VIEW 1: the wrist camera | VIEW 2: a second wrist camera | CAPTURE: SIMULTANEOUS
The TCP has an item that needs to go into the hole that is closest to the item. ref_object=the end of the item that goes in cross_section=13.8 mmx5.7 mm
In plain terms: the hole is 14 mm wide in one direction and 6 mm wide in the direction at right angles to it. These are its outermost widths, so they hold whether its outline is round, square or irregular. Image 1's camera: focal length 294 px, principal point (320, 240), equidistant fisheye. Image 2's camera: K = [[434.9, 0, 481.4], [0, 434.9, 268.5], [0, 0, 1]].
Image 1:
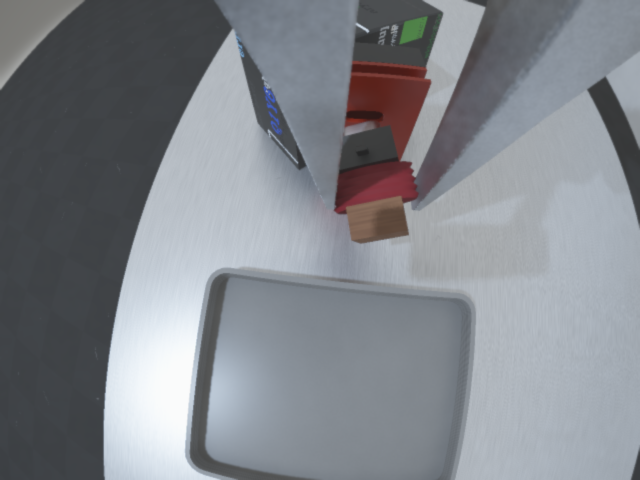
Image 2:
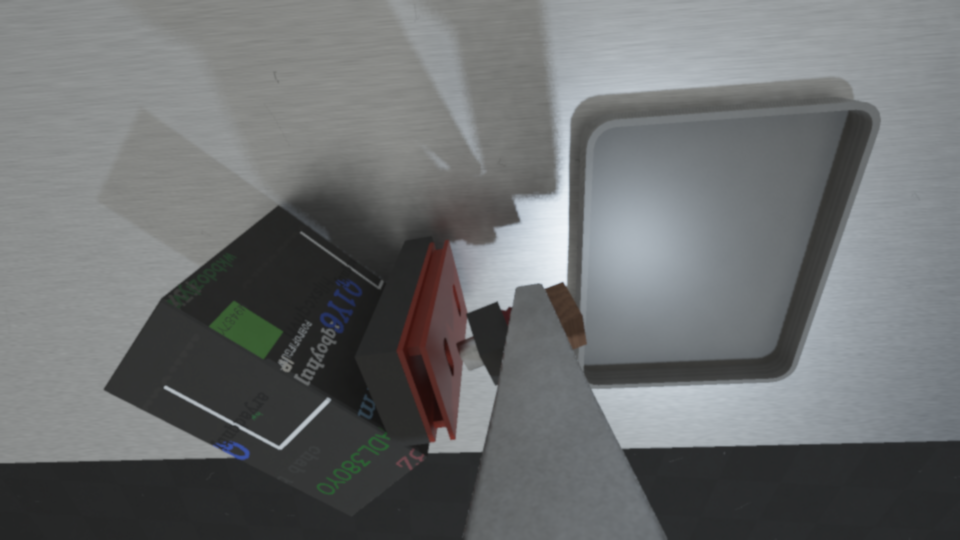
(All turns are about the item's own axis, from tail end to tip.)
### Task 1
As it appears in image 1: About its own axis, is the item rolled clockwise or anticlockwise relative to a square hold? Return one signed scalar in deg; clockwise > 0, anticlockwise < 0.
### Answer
-19
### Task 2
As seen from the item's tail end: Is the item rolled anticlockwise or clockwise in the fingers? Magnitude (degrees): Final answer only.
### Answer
Anticlockwise, 19 deg
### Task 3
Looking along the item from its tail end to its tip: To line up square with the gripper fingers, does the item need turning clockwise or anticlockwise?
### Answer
Clockwise
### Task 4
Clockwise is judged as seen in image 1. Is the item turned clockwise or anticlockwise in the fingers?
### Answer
Anticlockwise
